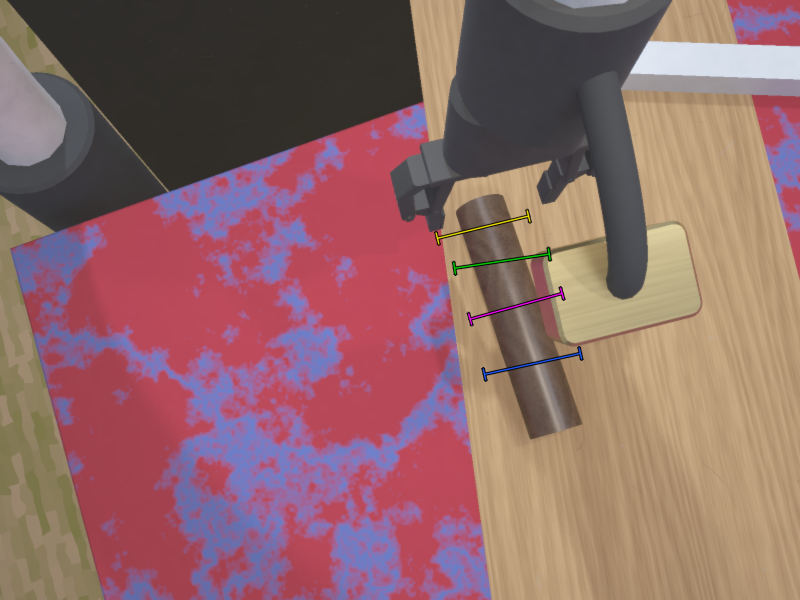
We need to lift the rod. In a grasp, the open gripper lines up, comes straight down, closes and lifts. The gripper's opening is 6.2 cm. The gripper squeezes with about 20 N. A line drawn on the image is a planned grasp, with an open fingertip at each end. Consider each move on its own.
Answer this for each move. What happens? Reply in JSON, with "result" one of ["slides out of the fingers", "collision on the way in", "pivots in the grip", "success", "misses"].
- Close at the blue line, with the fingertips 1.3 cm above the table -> {"result": "success"}
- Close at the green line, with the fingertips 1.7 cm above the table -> {"result": "success"}
